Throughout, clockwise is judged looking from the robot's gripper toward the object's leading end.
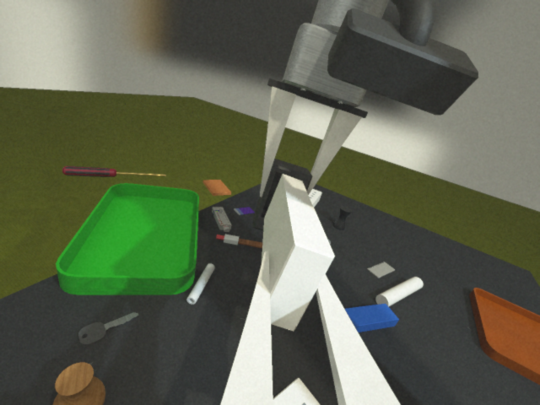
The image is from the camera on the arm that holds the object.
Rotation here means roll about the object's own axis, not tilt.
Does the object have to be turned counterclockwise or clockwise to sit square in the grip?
Counterclockwise
